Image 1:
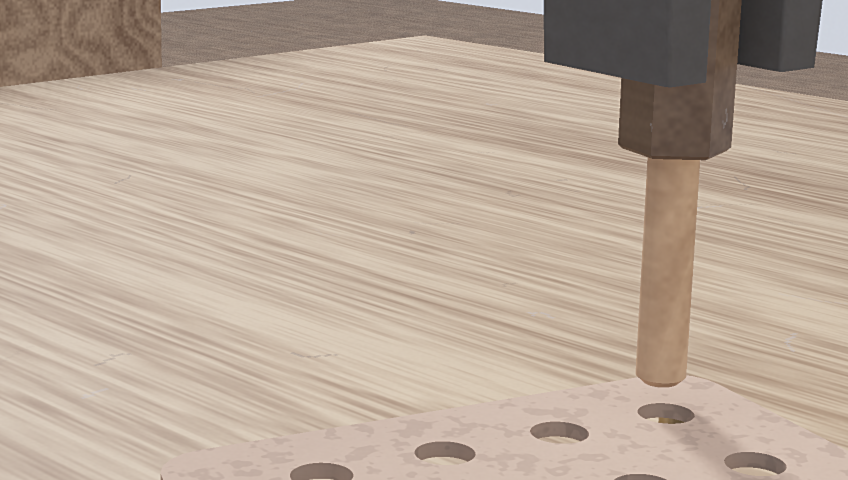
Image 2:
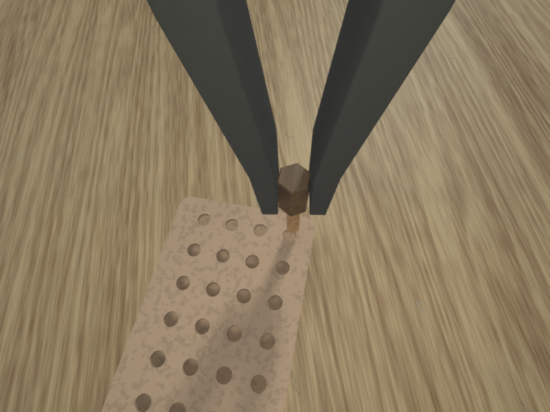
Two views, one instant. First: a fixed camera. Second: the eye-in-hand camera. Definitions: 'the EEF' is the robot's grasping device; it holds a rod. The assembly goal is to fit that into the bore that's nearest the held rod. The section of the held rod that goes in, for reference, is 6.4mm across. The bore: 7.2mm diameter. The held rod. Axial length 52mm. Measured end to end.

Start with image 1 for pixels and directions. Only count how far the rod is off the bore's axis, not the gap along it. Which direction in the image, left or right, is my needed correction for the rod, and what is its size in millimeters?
Right, 1.0 mm
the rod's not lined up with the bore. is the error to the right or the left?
to the left
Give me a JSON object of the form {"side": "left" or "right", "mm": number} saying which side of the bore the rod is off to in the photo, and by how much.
{"side": "left", "mm": 1.0}
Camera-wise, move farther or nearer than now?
Nearer
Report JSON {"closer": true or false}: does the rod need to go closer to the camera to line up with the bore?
{"closer": true}
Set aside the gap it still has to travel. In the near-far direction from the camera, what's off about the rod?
It's too far from the camera.
